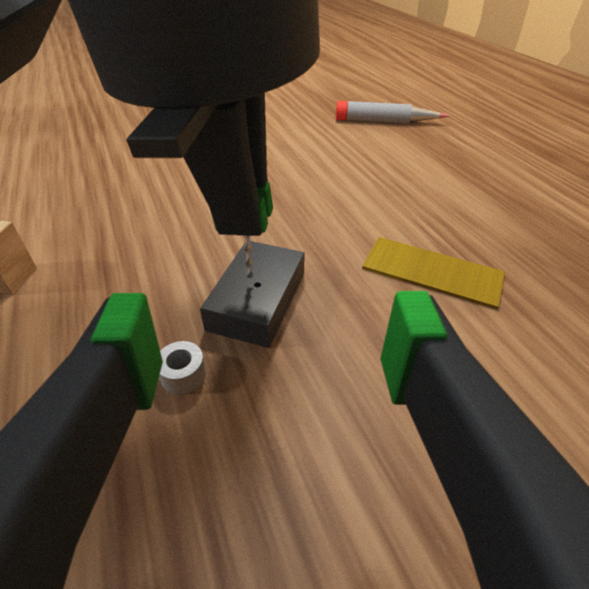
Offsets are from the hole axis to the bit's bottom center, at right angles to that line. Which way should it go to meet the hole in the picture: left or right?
Right
